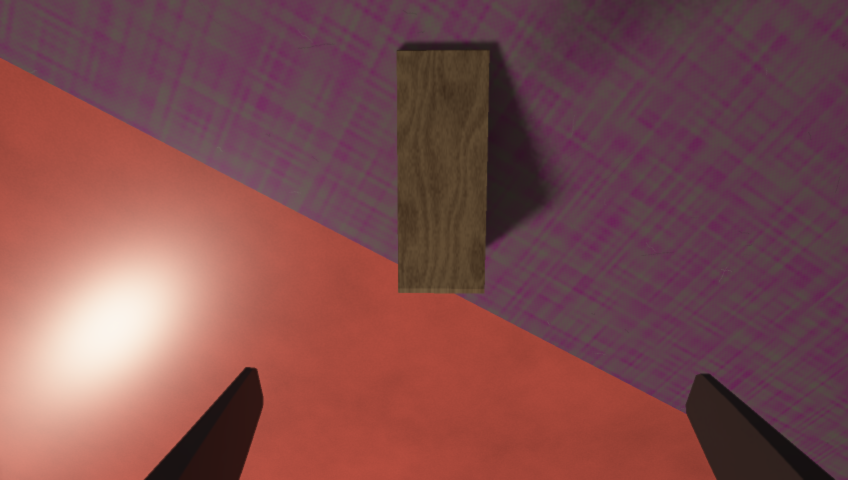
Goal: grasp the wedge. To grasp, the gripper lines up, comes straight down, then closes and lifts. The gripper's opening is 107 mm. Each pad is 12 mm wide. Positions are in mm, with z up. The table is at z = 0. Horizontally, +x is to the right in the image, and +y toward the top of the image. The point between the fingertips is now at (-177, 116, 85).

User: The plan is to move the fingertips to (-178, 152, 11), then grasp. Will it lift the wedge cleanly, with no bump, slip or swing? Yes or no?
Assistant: Yes

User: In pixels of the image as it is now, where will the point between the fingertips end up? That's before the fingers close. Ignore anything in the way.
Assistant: (462, 157)

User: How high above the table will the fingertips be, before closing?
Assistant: 11 mm

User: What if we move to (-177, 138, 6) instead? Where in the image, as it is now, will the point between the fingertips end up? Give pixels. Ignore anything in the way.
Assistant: (461, 188)

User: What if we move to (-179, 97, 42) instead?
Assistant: (458, 337)

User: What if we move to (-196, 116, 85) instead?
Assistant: (399, 385)

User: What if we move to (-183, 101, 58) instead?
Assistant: (445, 358)

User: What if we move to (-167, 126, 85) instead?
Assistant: (516, 355)
